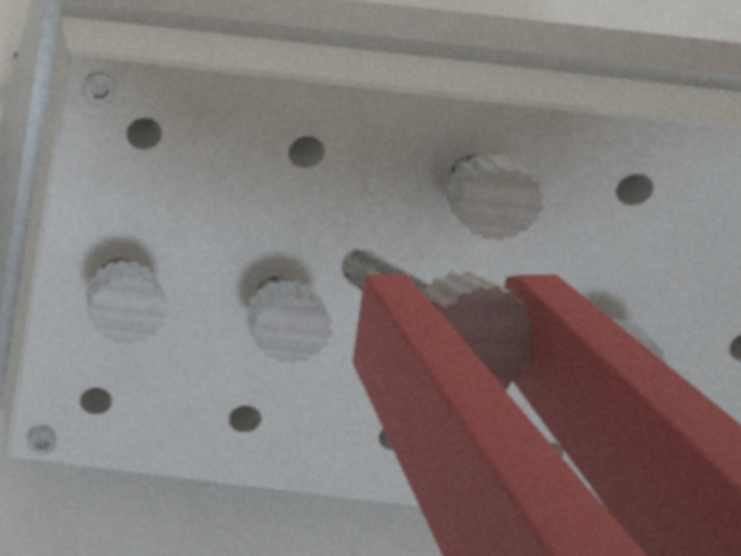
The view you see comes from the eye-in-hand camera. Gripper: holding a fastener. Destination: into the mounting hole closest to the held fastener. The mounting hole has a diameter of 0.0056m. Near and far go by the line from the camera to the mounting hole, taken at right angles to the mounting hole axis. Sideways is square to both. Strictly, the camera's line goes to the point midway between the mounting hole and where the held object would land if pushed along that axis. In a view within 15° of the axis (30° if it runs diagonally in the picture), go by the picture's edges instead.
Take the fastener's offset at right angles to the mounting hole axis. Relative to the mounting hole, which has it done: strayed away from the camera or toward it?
toward
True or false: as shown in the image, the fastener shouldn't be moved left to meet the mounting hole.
True
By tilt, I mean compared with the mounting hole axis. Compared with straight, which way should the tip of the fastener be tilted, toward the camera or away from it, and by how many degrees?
Toward the camera, 5°
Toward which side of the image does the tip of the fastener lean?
Left
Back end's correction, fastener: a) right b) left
b
